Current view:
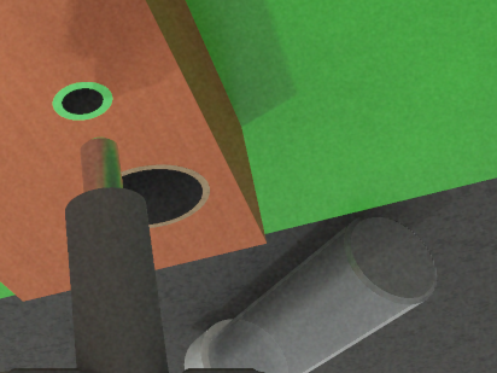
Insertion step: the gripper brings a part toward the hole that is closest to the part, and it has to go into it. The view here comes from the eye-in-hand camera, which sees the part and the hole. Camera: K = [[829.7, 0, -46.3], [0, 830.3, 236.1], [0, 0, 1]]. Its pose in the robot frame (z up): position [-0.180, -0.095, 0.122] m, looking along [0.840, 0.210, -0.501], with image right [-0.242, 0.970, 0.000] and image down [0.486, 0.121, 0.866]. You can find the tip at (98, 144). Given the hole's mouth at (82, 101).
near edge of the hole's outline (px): (81, 88)
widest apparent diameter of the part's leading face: 27 px
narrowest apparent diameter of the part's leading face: 15 px
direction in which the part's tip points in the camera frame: [0.00, -0.87, 0.50]
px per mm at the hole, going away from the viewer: 4.2
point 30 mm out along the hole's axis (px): (100, 280)
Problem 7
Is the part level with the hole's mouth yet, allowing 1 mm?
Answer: no
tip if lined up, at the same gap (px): (86, 144)
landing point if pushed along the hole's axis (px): (93, 101)
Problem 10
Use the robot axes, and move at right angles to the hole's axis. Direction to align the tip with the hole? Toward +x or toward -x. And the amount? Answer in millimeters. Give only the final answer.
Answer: 0.3 mm +x
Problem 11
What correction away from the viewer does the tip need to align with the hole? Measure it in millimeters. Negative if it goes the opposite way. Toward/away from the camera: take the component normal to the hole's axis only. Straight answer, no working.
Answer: -0.4
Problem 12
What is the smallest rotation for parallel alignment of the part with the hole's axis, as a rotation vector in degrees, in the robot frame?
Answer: [0, 0, 0]
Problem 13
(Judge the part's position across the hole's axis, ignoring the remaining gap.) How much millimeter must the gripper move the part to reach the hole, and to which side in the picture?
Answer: 1.7 mm to the left
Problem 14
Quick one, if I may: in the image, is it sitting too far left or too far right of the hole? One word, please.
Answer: right
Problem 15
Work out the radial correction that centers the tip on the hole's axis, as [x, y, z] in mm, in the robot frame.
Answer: [0.3, -1.7, 0.0]
